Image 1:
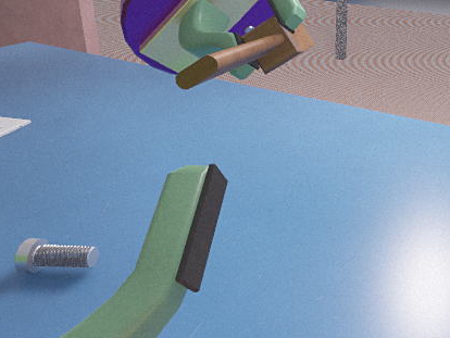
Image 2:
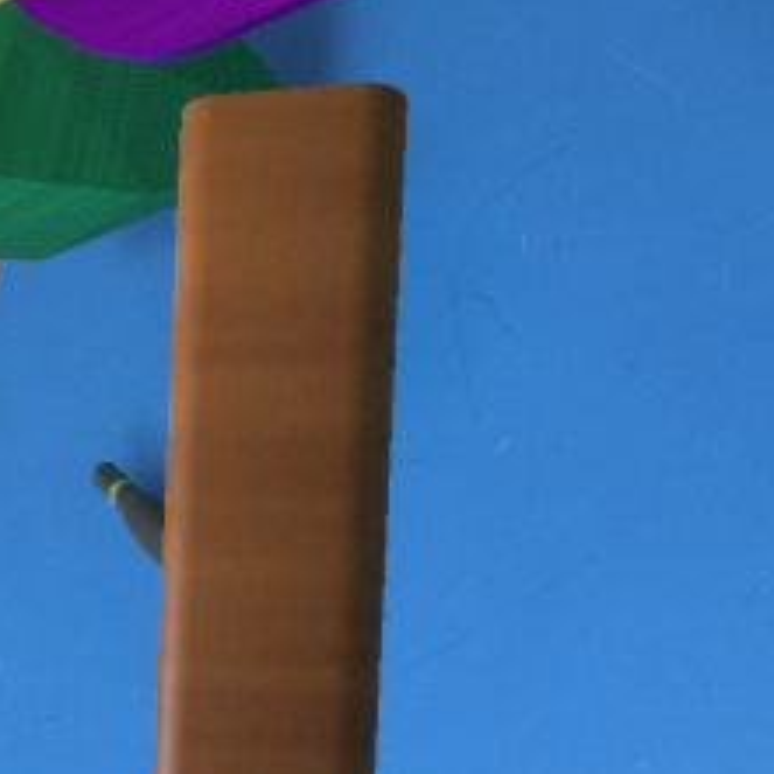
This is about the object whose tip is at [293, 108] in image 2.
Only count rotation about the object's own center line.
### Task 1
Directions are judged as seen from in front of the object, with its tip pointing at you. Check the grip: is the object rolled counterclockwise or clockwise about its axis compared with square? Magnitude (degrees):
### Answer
12.3° clockwise
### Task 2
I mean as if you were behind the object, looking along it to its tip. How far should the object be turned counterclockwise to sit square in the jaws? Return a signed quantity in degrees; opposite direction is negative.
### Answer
-12.3
